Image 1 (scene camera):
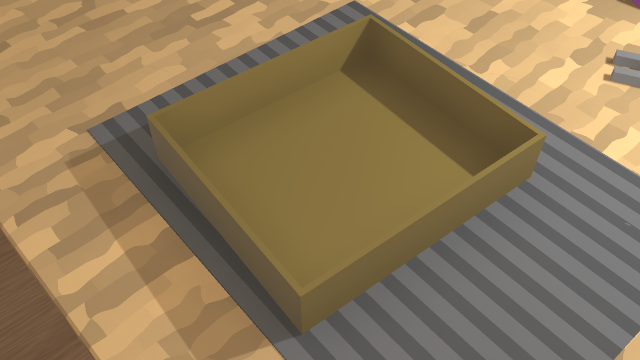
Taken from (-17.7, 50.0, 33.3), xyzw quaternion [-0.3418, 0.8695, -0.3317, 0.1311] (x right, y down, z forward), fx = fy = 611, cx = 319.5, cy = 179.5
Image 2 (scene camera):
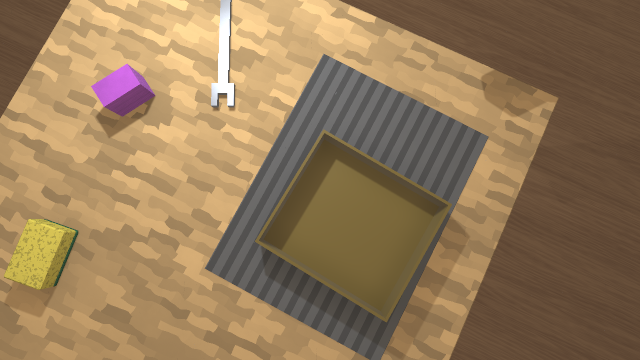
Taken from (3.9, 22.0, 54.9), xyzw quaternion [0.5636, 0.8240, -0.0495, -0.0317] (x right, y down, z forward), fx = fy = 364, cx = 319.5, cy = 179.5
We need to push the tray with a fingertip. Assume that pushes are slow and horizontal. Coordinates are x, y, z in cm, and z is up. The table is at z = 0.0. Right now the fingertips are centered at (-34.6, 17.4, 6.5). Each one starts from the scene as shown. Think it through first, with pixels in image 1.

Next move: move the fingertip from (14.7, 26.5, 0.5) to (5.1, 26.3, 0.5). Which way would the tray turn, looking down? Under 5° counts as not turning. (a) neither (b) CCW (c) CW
Center of mass: (342, 155)
Path: (226, 90) to (312, 144)
The line of the push goes through the center of mass.
That leaves almost no lever to turn it.
Answer: a

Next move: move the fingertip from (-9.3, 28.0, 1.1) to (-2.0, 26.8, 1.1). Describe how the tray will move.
Center of mass: (342, 155)
Path: (459, 262) to (382, 191)
Looking along the push, its line passes 0.1 cm right of the center of mass.
That leaves almost no lever to turn it.
Answer: It slides along with almost no turn.

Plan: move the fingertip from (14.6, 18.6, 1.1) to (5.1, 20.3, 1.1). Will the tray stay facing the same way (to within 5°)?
Center of mass: (342, 155)
Path: (293, 43) to (364, 100)
Looking along the push, its line passes 5.4 cm left of the center of mass.
Pushing on the left turns it clockwise.
Answer: No.
